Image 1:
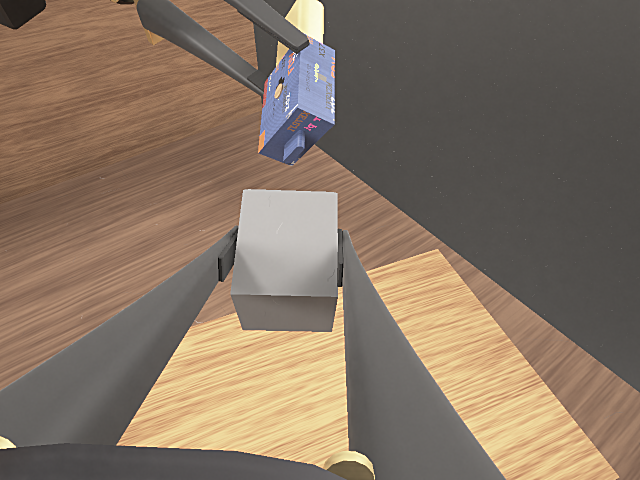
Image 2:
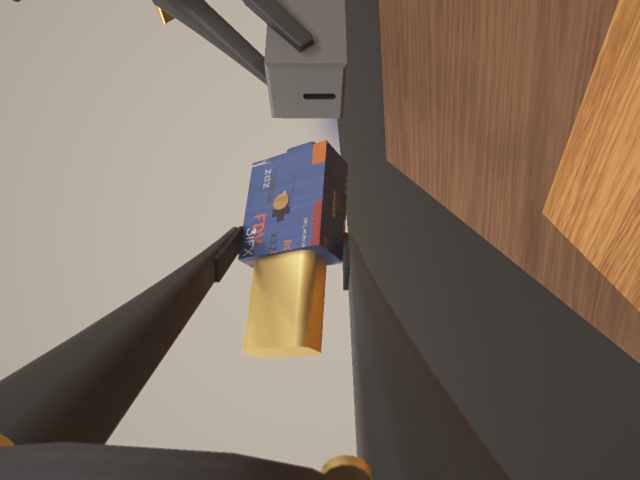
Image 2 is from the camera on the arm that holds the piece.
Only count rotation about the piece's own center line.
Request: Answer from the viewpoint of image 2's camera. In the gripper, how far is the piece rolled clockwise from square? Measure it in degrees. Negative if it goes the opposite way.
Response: -31
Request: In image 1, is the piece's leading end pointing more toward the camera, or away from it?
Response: Toward
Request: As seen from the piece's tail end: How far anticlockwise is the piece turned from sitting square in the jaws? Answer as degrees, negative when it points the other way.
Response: 31
